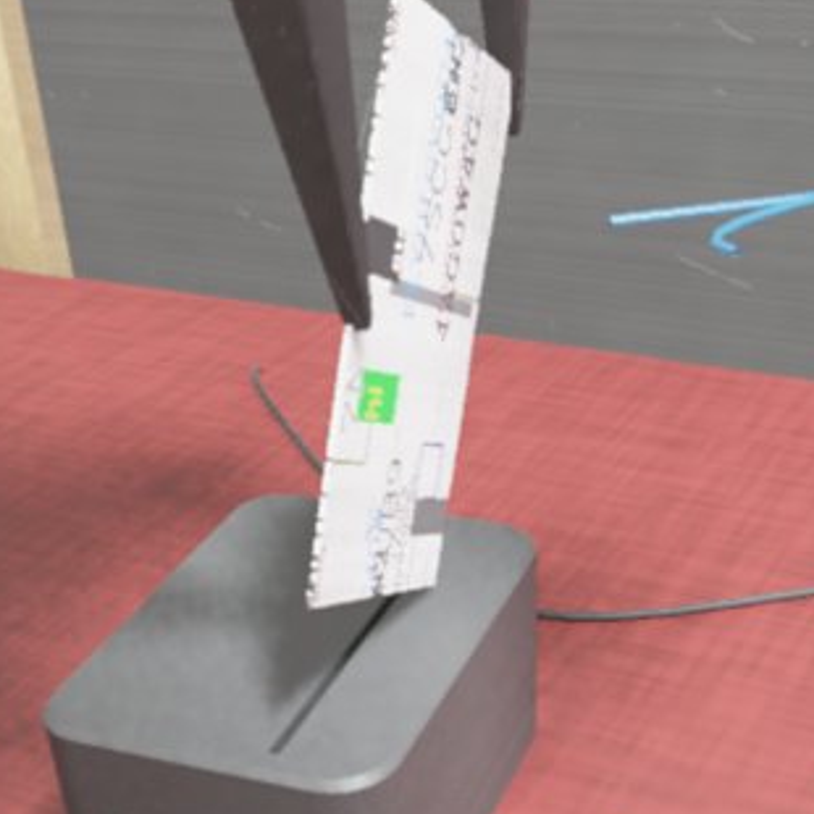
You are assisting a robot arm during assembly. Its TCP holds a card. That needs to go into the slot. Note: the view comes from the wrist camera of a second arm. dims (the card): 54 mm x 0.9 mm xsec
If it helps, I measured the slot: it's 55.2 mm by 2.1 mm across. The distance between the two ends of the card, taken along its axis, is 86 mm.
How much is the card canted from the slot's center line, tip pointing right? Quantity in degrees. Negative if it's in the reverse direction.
-13.4
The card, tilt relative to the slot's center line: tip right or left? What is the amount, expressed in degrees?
Left, 13.4 deg
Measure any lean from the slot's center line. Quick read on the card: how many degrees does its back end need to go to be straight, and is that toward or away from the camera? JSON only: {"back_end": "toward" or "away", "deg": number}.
{"back_end": "toward", "deg": 22.8}
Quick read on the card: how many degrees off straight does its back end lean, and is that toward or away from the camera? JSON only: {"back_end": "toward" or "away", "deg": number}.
{"back_end": "away", "deg": 22.8}
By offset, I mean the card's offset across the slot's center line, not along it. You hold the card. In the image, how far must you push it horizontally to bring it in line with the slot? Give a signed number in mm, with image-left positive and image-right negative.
+6.6 mm
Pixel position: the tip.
(376, 594)
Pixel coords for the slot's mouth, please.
(343, 661)
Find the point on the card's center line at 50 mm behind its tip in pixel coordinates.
(423, 281)
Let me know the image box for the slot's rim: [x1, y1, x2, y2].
[268, 582, 407, 753]
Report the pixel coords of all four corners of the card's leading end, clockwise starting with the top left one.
(310, 606), (426, 584), (431, 585), (316, 607)
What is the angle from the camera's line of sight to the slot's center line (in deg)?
56.9 deg
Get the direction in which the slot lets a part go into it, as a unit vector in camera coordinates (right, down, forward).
[0.08, 0.79, 0.60]
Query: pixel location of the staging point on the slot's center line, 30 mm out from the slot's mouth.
(327, 504)
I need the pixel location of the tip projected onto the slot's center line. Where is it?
(336, 591)
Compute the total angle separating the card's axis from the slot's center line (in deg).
26.2 deg
